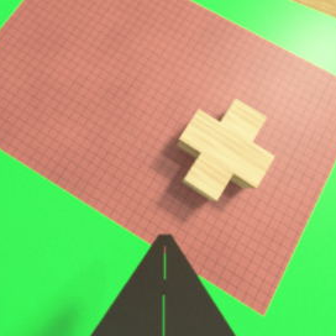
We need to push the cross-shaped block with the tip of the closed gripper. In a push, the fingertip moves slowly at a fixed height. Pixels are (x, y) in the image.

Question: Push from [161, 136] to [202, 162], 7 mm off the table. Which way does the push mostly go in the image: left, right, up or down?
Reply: right

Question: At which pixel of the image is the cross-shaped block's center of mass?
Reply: [222, 150]

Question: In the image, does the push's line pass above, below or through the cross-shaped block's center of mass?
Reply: Below it

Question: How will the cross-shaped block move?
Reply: It slides, and turns counterclockwise by about 25° (seen from above).
